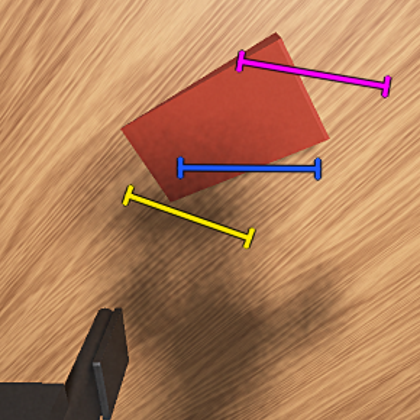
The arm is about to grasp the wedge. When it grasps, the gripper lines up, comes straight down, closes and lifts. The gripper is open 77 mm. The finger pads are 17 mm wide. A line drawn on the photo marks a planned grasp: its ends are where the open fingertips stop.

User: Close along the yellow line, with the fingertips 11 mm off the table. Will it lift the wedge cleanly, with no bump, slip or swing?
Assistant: No.
